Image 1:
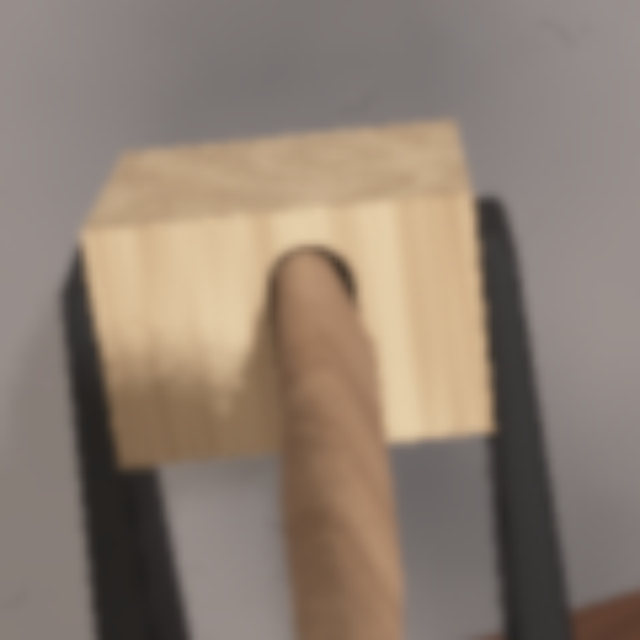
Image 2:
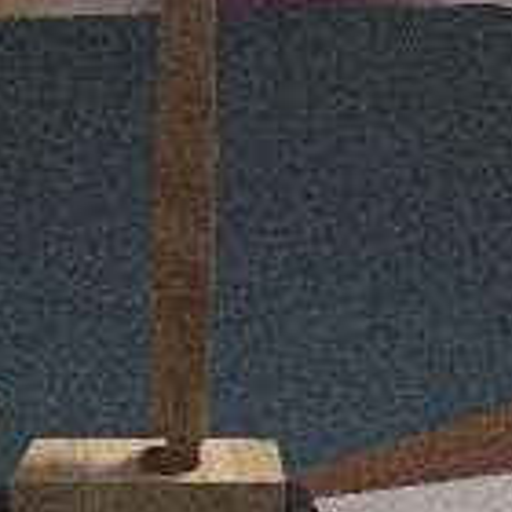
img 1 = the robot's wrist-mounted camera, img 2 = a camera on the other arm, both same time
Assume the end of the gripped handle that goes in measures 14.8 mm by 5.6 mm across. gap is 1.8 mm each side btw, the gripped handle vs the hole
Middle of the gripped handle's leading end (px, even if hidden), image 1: (326, 297)
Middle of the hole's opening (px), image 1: (316, 330)
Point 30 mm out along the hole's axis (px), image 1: (309, 436)
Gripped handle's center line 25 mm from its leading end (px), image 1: (333, 415)
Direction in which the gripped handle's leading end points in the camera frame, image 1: [-0.07, -0.48, 0.87]
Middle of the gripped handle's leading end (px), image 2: (179, 444)
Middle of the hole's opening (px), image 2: (169, 458)
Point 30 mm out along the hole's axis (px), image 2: (167, 264)
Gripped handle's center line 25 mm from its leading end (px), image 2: (182, 291)
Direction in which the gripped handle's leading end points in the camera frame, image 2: [-0.08, 0.92, 0.39]
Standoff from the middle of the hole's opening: 1.3 mm
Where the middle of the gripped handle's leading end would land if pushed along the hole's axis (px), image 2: (180, 452)
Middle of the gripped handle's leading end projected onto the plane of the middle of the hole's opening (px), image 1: (326, 294)

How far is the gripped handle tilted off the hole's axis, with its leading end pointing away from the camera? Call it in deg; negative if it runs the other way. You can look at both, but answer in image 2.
8

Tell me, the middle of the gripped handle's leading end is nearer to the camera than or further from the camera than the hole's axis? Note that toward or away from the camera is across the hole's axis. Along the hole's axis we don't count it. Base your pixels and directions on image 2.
Further

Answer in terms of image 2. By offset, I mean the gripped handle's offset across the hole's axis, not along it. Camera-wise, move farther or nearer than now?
Nearer

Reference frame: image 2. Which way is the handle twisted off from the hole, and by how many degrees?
Counterclockwise, 21°

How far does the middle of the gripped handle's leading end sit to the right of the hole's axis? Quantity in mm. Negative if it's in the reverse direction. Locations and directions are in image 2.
1.6

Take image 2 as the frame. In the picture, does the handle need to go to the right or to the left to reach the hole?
It needs to go to the left.

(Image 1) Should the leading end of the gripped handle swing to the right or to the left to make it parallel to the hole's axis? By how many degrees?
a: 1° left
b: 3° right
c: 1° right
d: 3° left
b
